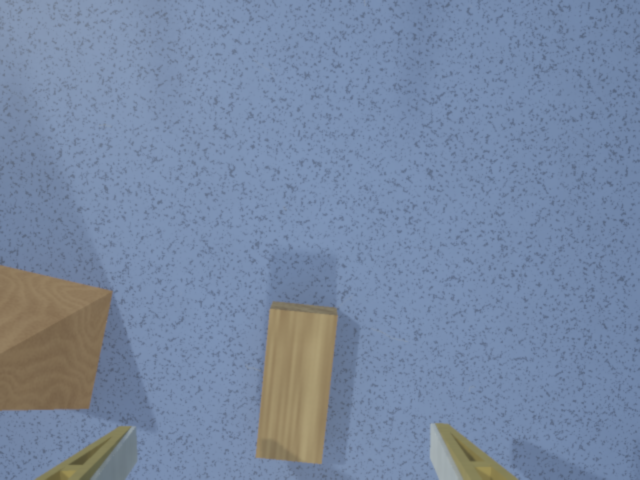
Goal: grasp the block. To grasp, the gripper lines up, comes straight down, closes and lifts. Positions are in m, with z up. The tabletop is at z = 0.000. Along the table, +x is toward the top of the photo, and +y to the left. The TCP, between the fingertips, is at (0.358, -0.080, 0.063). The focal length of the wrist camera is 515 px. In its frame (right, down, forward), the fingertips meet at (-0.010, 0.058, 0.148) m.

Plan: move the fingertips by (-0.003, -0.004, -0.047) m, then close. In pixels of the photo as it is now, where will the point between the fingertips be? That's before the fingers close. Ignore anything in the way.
(302, 389)

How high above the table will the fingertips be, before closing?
0.017 m

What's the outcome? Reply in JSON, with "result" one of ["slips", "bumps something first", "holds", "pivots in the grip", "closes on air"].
{"result": "closes on air"}
